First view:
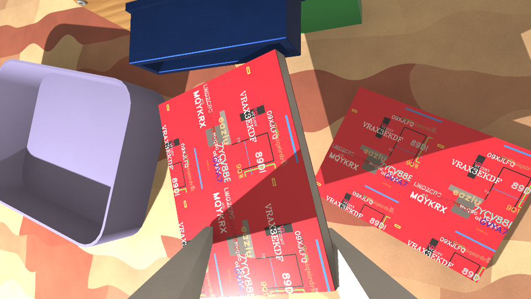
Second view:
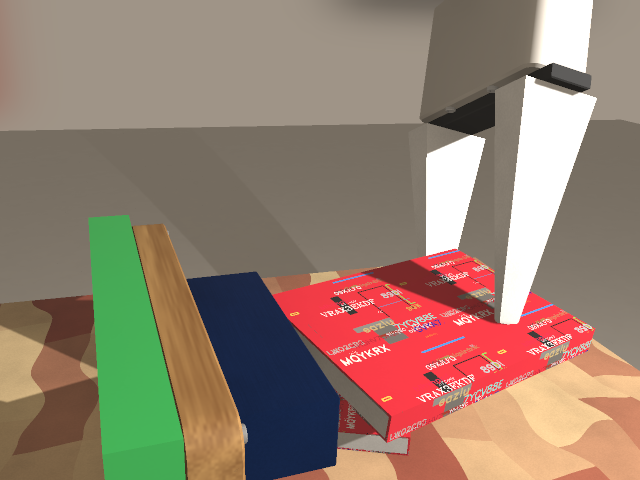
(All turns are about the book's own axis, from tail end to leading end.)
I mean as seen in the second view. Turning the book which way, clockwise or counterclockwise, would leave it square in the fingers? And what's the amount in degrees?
30 degrees counterclockwise
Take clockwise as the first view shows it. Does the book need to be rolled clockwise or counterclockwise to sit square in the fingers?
Clockwise
